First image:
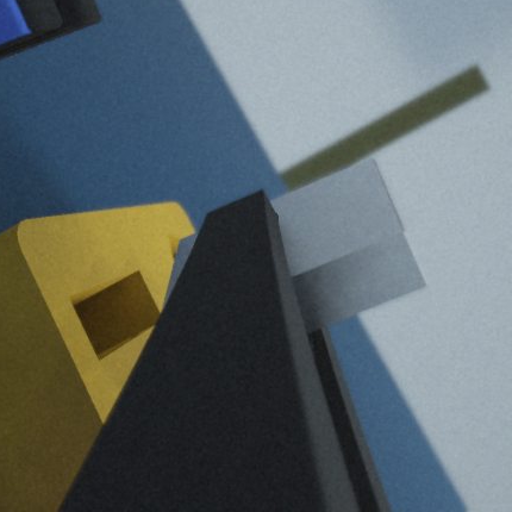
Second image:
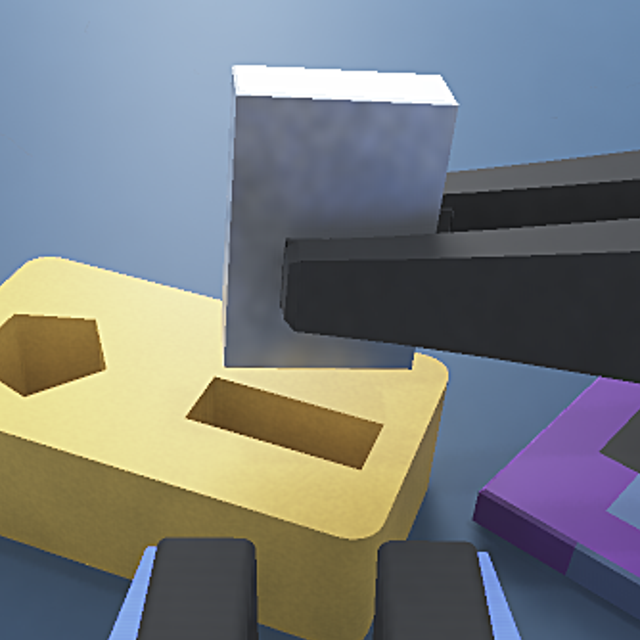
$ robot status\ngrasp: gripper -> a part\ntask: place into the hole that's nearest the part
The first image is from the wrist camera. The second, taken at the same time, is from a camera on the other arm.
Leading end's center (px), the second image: (314, 351)
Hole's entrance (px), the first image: (121, 309)
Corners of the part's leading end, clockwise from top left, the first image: (177, 240), (202, 280), (185, 381), (153, 333)

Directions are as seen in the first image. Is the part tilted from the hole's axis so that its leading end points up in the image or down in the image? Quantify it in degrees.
5° up
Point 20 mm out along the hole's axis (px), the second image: (291, 293)
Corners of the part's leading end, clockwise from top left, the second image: (220, 332), (399, 335), (411, 371), (223, 369)

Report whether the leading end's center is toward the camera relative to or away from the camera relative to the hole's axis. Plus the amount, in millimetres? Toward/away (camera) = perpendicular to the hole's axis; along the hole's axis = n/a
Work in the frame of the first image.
2.3 mm toward
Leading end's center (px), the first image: (181, 303)
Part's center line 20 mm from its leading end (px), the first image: (306, 251)
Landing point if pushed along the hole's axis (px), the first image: (125, 333)
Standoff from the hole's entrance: 9.8 mm
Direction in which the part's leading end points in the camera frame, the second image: [-0.08, 0.79, 0.61]
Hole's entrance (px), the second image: (284, 421)

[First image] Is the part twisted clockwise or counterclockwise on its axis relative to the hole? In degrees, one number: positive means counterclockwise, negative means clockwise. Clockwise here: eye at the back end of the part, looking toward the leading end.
26

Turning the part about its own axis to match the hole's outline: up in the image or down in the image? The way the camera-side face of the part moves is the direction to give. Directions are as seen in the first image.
Up
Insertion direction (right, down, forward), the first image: [-0.86, 0.48, 0.13]

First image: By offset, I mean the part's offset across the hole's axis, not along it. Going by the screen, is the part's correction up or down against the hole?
The correction is up on the screen.
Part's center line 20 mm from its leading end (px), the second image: (330, 204)
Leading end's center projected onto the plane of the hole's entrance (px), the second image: (310, 410)

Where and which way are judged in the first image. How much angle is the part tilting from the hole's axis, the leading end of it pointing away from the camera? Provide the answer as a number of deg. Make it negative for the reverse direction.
0
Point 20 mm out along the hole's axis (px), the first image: (234, 248)

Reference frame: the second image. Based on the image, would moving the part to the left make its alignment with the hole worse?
No

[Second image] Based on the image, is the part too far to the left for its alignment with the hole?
No
